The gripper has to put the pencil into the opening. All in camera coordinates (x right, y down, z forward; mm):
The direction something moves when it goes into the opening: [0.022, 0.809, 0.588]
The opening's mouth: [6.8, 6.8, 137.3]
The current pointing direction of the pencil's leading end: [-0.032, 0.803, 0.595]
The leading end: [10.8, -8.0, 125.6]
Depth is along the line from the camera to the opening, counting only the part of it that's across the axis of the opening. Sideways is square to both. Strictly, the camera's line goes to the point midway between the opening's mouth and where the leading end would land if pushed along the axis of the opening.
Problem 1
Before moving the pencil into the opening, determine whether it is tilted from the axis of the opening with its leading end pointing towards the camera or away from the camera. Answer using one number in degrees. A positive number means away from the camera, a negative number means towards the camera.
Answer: 0
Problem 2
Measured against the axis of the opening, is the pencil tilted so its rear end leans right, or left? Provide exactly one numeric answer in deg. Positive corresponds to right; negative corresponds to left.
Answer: +3
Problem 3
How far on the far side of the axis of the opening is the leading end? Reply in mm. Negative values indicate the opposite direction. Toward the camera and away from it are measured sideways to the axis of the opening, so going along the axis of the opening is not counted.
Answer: 0
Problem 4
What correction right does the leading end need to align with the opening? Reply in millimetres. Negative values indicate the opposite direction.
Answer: -5
